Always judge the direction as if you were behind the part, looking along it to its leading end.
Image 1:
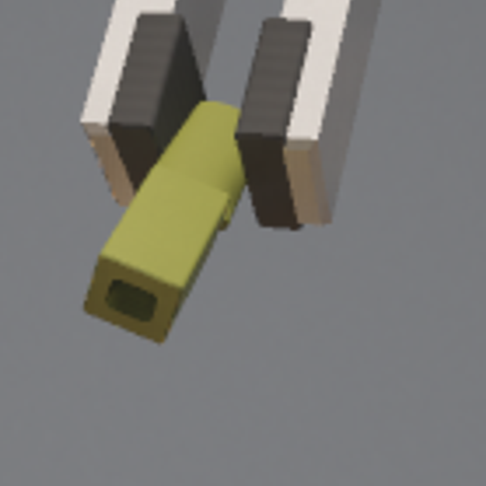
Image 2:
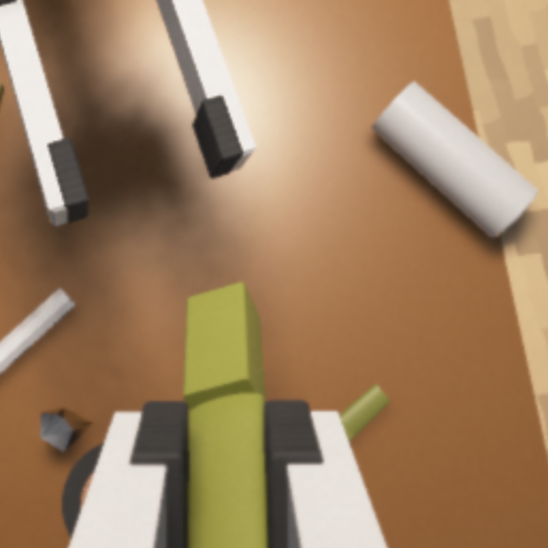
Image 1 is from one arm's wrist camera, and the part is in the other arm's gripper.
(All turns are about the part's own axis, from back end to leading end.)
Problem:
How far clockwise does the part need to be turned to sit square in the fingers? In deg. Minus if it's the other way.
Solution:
+20.0
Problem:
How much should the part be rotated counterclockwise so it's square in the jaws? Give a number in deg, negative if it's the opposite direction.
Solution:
-20.0
